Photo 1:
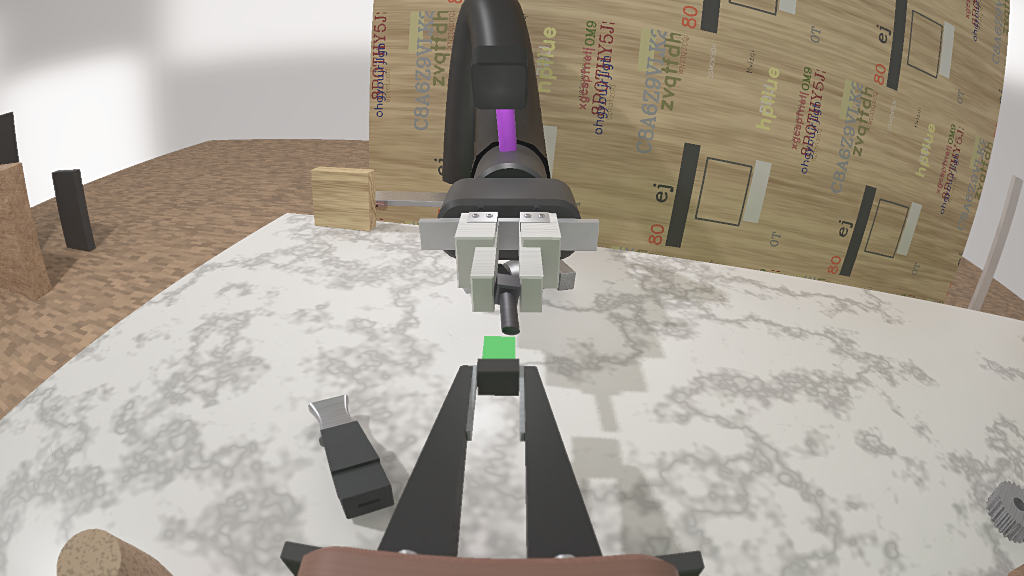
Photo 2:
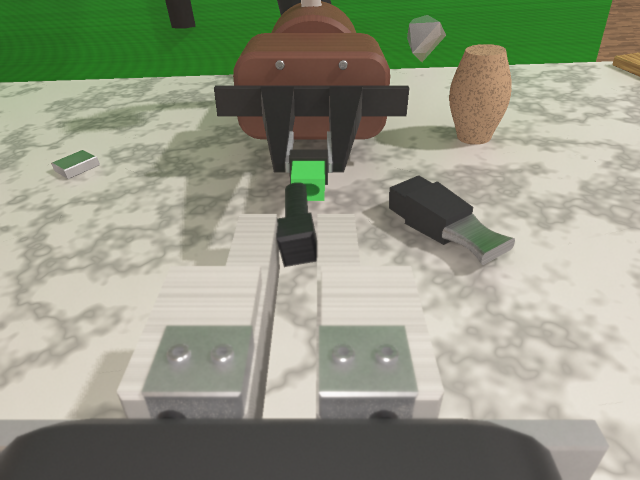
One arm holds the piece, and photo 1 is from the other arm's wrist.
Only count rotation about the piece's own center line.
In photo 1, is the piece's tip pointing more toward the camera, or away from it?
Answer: Toward
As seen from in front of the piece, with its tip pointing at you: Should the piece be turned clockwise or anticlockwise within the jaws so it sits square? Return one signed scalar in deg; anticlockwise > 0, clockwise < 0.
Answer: 9.9
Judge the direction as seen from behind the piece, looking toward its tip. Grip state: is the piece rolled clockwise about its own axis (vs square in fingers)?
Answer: No
